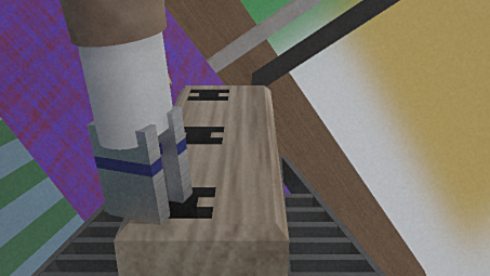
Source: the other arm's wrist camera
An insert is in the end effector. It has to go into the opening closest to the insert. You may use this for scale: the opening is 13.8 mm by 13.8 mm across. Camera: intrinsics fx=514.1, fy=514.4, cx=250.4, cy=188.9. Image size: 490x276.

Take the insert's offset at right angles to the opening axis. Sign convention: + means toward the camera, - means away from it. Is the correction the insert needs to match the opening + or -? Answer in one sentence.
The correction is -.
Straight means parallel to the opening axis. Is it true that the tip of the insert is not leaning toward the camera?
Yes
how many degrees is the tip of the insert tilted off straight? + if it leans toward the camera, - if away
-3°
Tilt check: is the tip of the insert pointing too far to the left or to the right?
right
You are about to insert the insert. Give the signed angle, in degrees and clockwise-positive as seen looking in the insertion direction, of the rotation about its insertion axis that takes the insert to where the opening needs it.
-24°
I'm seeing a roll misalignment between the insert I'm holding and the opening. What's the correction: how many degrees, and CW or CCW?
24° CCW
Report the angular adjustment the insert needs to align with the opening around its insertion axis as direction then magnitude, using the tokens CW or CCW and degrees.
CCW 24
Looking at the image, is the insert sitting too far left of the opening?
Yes
